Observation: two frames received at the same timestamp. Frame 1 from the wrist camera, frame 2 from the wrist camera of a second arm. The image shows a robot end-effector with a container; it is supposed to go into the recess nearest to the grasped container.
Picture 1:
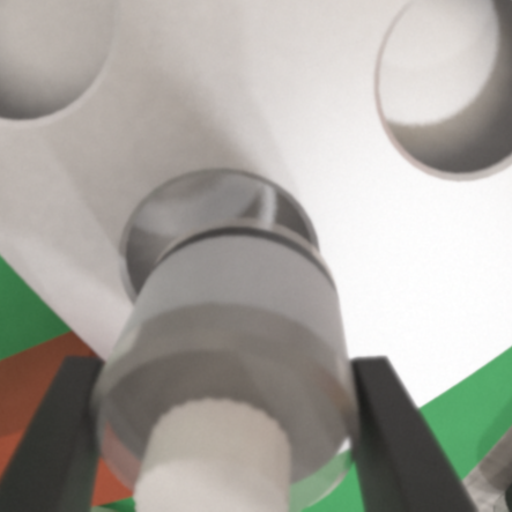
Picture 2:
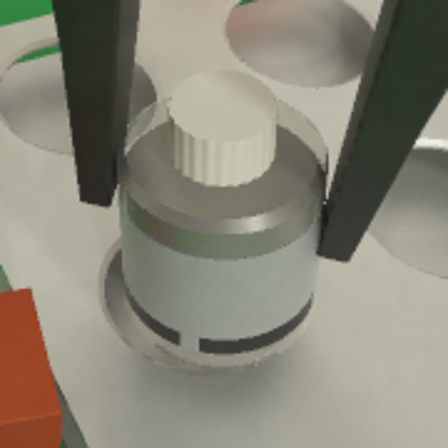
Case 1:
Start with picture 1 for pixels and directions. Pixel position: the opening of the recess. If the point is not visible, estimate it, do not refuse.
(219, 265)
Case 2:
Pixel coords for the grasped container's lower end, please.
(242, 303)
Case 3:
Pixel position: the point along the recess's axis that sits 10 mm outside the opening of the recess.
(219, 287)
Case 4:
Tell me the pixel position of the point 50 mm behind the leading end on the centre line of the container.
(217, 468)
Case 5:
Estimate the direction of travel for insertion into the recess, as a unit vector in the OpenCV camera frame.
[0.00, -0.32, 0.95]
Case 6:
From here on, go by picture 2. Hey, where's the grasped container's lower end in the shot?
(218, 295)
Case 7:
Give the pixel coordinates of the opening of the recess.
(197, 289)
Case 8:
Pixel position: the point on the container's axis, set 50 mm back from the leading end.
(221, 135)
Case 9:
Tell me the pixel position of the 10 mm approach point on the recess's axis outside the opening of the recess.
(202, 263)
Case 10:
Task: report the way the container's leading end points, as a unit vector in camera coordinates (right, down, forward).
[0.08, 0.75, 0.66]
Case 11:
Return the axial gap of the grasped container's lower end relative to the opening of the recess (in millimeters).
7 mm
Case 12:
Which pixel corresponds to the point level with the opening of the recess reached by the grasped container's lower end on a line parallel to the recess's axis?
(214, 314)
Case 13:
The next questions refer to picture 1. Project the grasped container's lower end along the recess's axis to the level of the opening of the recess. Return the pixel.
(241, 287)
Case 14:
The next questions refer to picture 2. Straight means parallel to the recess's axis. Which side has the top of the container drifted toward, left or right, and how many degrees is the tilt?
Left, 7°
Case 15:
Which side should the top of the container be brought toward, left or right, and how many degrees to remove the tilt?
Right, 7°
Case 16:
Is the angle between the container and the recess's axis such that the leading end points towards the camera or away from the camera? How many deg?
towards, 1°
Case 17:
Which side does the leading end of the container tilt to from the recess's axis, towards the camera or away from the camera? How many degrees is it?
towards, 1°
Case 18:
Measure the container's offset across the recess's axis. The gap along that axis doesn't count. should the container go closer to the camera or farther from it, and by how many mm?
farther from the camera, 6 mm
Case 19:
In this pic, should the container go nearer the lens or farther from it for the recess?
Farther
